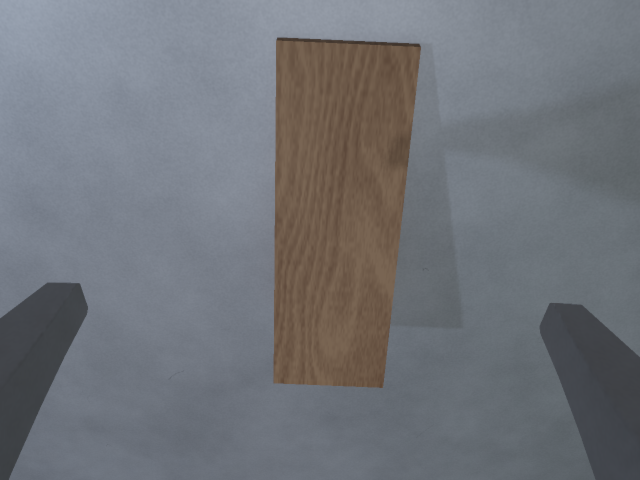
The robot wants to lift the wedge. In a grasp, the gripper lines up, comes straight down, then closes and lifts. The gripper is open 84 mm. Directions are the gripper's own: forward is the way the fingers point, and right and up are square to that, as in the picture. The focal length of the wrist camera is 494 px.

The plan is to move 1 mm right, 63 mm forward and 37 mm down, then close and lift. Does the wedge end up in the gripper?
Yes

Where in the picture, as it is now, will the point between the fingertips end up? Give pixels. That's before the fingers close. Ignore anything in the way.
[319, 251]

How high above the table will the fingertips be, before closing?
6 mm
